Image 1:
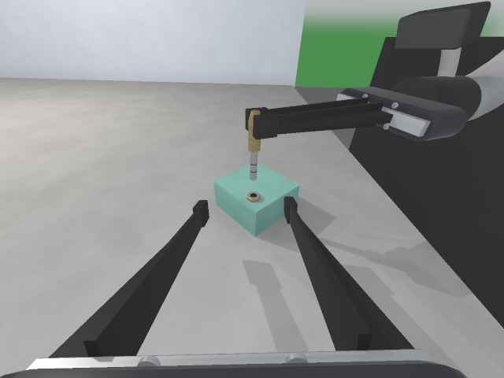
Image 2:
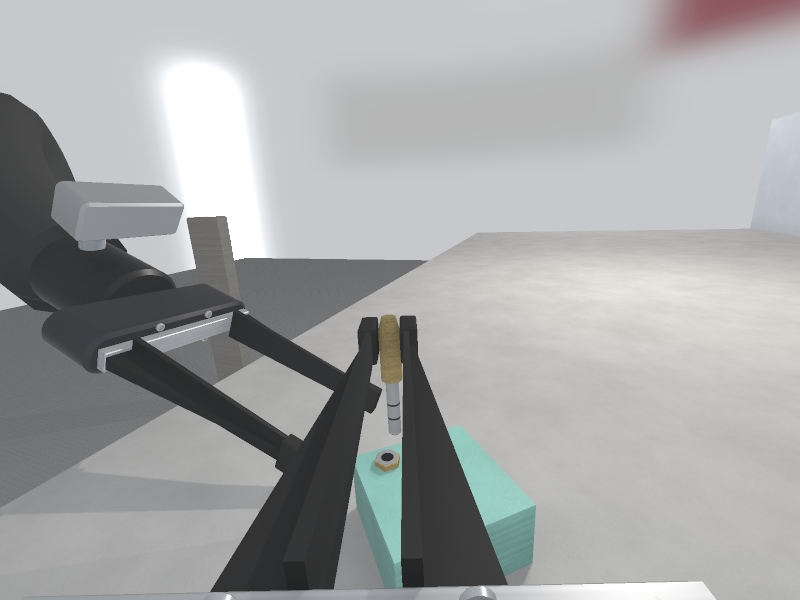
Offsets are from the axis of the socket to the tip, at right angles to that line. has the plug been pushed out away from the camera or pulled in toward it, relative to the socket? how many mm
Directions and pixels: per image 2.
pulled in toward the camera, 1.2 mm
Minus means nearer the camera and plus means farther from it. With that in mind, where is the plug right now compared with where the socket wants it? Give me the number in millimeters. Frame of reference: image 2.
-1.2 mm
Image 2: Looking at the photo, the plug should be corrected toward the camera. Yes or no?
No
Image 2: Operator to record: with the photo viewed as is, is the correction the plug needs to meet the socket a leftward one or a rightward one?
Leftward
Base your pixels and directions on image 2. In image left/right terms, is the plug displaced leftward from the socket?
No
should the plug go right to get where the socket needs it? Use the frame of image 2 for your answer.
no
